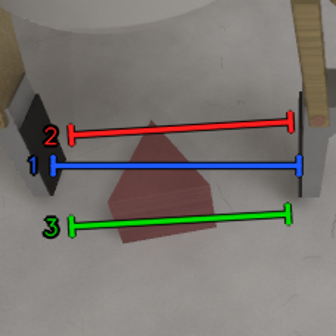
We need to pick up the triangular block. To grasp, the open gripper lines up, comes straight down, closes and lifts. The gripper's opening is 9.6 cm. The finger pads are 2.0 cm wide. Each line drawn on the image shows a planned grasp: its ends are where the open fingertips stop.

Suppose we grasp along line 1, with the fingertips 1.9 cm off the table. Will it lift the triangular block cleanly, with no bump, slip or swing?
Yes
